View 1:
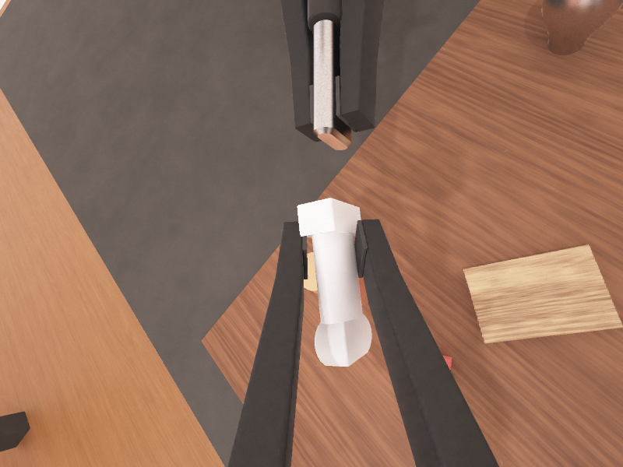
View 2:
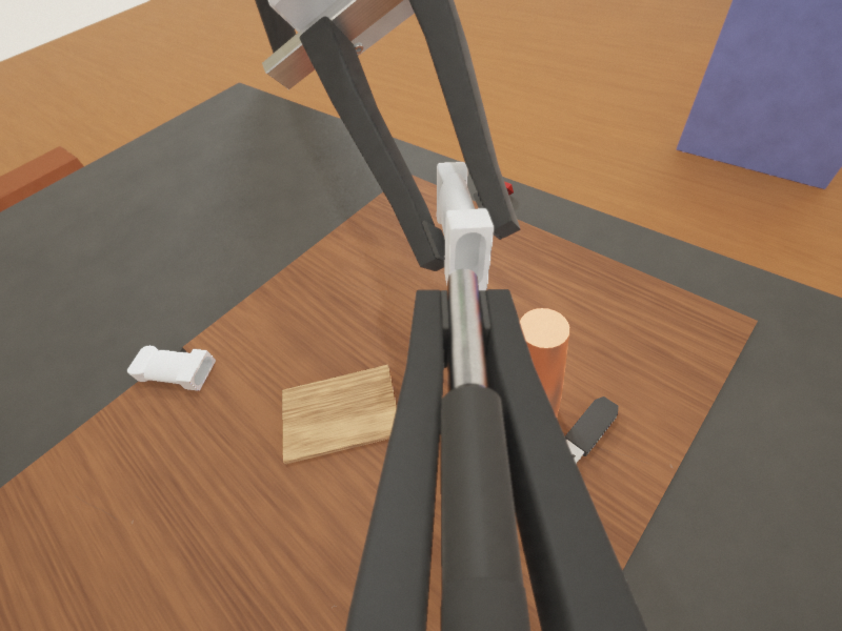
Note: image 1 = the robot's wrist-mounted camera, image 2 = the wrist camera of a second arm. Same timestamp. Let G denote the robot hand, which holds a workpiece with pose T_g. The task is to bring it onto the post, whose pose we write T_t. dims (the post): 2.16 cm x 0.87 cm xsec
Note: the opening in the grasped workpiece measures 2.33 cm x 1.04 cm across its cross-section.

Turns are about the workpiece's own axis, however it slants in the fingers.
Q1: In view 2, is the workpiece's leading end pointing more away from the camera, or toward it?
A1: toward
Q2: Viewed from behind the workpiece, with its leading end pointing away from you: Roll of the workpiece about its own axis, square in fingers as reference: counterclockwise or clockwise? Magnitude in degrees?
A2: counterclockwise, 31 deg
